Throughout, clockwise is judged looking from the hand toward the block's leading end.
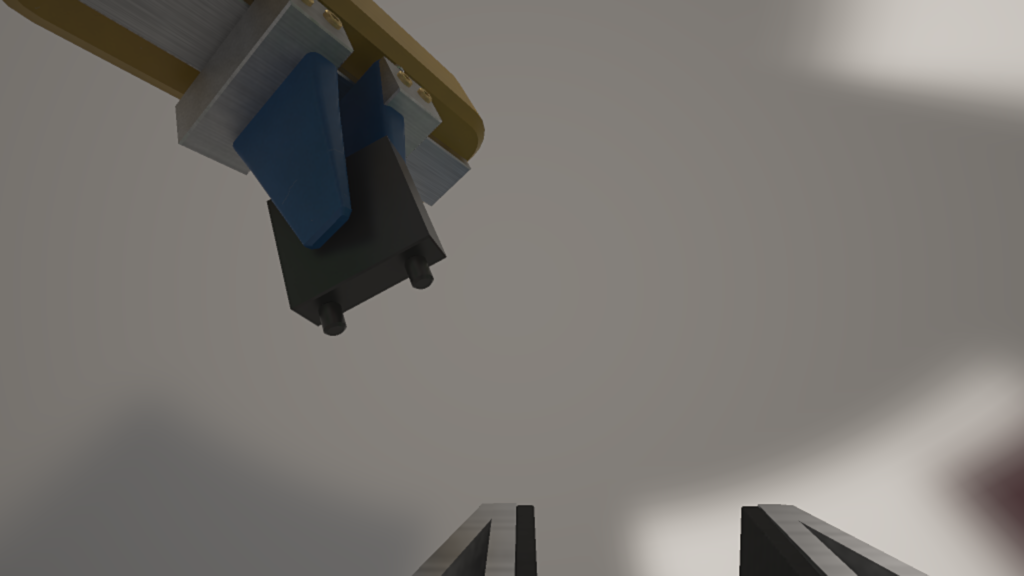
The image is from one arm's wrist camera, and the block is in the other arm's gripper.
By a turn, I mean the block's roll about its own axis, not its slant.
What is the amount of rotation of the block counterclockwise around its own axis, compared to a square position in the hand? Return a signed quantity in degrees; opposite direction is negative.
20
